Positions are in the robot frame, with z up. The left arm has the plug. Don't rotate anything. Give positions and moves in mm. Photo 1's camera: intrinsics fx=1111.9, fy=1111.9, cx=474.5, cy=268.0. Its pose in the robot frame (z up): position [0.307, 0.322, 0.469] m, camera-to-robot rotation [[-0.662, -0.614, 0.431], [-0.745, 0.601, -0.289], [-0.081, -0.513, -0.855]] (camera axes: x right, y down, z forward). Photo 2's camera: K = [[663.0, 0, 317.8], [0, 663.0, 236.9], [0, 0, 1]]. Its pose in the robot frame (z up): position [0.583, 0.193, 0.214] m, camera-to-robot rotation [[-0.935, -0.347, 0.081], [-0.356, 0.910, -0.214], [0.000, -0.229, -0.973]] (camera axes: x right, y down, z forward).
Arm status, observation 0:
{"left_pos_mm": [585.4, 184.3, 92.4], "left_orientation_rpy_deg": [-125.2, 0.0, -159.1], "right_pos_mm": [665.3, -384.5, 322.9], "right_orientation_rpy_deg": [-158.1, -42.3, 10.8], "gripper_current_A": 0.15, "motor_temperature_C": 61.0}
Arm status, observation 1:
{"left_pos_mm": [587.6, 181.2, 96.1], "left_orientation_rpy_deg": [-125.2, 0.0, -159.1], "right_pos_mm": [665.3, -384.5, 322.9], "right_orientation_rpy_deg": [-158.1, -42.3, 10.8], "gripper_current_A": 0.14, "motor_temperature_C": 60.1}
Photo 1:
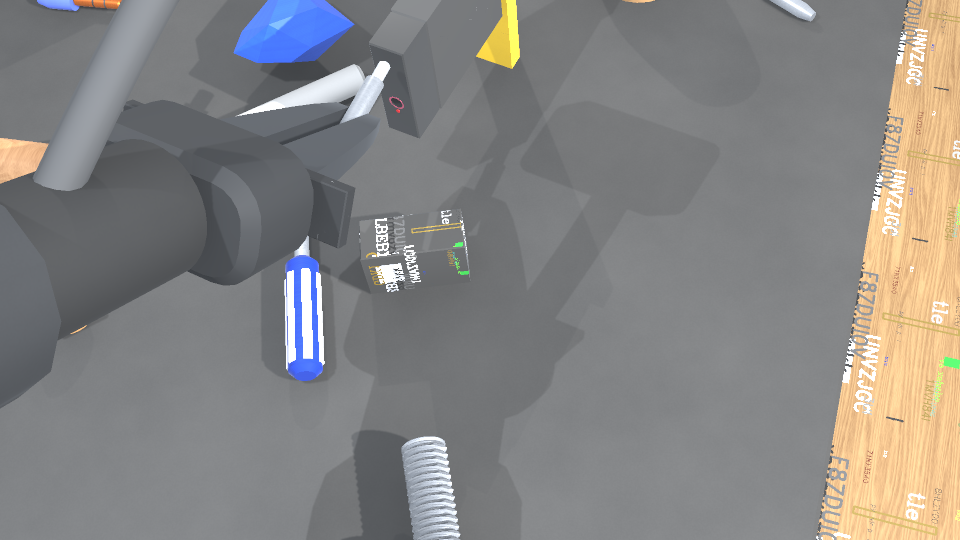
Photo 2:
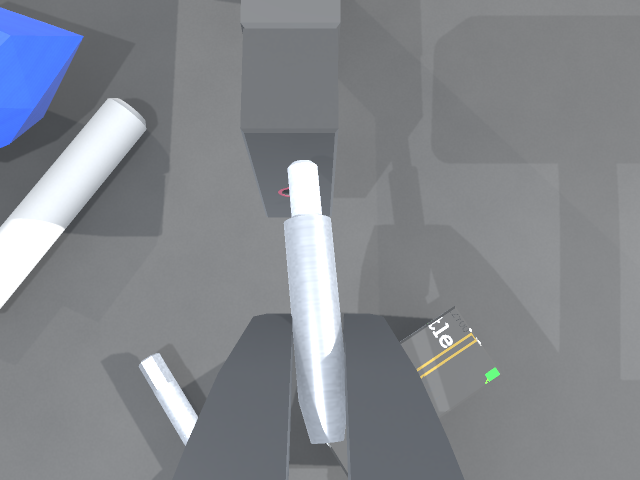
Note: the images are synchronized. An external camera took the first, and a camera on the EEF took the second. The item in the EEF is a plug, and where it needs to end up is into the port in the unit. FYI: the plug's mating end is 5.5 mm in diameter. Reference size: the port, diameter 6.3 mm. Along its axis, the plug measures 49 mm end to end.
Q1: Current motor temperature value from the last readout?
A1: 60.1 C

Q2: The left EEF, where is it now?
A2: [587.6, 181.2, 96.1]
